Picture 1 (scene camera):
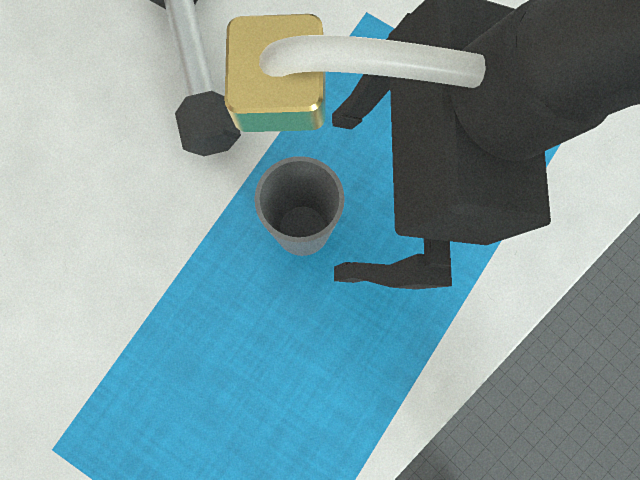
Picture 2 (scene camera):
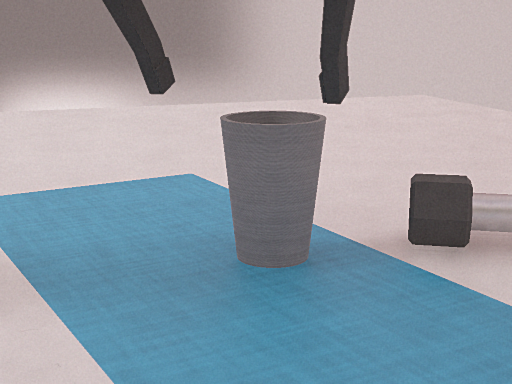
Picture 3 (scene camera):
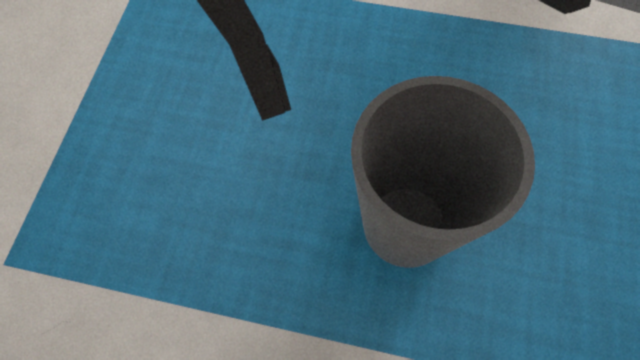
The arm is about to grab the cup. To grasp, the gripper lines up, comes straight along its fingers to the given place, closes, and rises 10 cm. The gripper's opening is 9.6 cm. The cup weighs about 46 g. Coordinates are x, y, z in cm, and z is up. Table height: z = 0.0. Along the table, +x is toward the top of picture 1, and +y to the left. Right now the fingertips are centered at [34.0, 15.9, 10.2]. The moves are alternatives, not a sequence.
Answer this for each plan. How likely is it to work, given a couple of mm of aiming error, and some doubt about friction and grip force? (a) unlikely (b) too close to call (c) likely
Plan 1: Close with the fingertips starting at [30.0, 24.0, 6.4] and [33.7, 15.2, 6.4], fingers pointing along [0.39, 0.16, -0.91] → a
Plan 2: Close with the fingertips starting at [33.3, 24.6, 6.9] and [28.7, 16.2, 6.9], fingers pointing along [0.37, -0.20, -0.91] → a
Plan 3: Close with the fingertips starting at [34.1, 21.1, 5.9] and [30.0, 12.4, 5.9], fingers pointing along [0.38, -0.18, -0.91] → a
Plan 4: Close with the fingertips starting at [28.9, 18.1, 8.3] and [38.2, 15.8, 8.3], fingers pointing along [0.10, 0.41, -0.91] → a
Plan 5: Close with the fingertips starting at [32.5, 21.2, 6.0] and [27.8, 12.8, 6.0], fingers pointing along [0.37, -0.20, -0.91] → a
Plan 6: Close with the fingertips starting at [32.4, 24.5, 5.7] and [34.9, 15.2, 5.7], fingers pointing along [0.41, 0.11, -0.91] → c
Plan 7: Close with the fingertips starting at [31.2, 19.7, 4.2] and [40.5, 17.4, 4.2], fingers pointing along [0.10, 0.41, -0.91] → c
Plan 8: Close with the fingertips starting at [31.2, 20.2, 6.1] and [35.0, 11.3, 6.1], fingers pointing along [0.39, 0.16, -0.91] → a
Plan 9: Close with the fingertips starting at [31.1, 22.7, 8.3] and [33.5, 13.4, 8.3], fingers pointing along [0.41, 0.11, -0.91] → a
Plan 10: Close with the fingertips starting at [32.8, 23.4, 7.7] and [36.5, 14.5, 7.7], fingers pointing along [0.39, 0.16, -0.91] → c
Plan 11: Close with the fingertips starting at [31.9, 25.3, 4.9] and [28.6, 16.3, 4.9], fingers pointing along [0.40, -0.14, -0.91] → a
